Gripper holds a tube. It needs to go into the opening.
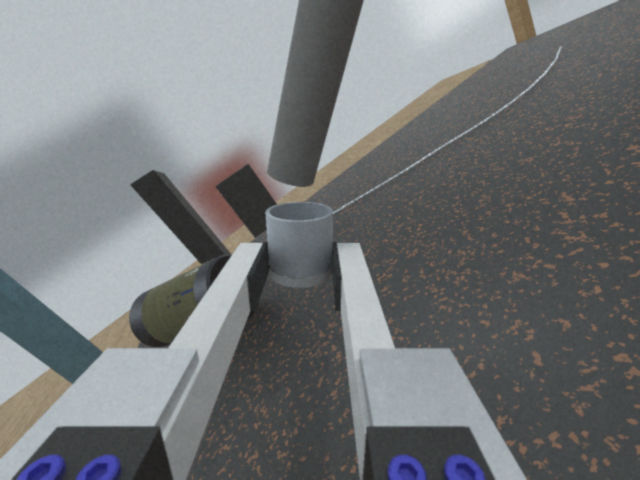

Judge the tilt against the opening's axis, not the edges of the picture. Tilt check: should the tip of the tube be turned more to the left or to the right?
right

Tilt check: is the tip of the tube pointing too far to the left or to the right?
left

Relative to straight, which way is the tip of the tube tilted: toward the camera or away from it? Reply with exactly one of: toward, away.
away

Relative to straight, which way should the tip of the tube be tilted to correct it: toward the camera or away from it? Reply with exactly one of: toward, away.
toward

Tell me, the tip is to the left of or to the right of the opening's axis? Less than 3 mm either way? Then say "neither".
Left

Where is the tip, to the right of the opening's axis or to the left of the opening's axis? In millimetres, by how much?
4 mm left

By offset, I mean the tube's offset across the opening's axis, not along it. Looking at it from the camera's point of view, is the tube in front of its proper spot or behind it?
behind

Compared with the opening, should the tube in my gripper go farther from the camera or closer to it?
It should go closer to the camera.

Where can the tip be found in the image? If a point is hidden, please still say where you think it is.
(290, 176)

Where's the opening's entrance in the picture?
(299, 210)

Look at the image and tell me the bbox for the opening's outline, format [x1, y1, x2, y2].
[269, 202, 329, 220]

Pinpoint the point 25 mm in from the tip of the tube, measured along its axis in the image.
(303, 122)

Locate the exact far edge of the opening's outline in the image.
(299, 202)

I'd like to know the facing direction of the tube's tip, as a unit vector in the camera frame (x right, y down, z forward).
[-0.26, 0.82, 0.50]

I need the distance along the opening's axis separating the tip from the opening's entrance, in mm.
14

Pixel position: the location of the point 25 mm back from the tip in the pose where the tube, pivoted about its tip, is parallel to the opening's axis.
(288, 119)

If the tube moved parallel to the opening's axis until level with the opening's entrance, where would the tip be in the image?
(291, 204)
